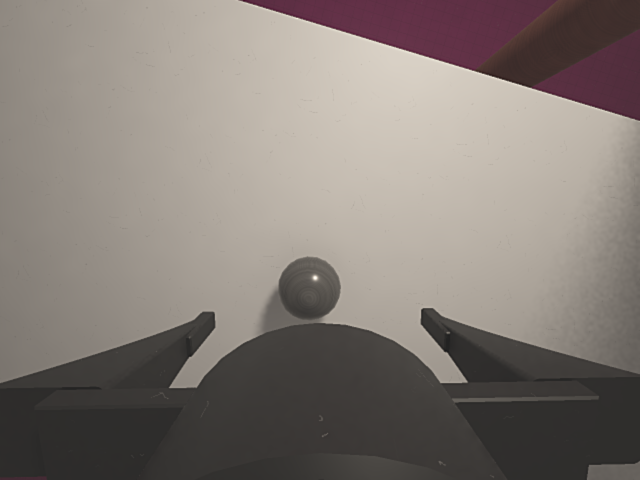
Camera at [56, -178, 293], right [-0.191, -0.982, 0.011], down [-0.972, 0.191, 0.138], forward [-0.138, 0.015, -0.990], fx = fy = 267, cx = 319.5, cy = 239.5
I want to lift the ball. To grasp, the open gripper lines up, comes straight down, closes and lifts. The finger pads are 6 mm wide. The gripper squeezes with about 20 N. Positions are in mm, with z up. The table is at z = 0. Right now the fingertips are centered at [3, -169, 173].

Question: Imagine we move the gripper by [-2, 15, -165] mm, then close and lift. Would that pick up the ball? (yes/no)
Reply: no
